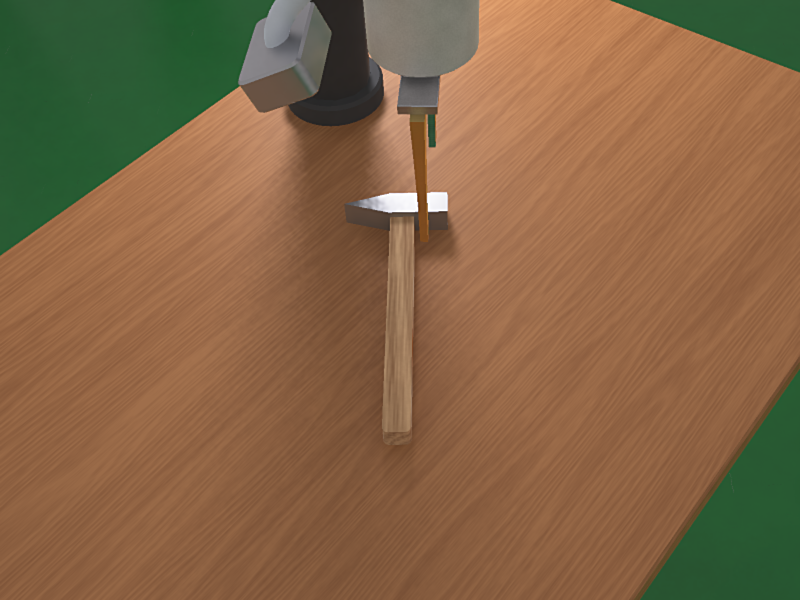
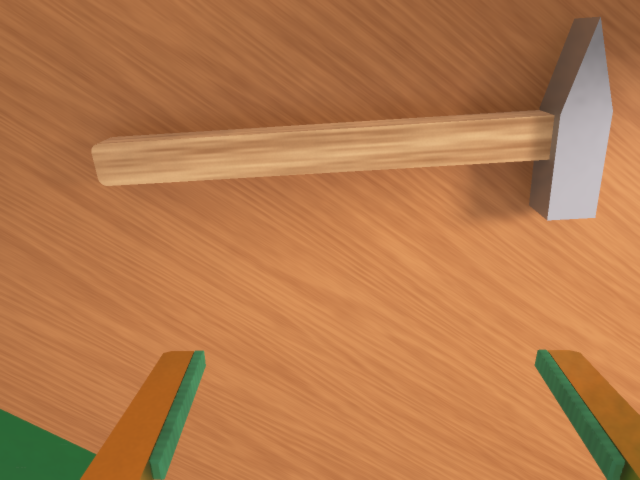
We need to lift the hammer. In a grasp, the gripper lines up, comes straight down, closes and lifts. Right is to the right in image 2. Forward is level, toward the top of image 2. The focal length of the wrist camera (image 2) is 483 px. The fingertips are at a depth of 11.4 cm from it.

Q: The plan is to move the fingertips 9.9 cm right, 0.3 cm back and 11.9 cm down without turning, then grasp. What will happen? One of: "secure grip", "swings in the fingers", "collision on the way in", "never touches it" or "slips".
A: secure grip

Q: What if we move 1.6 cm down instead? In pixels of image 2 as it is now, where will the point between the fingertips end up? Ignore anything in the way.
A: [364, 321]

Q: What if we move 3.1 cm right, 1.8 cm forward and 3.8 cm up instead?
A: [602, 410]
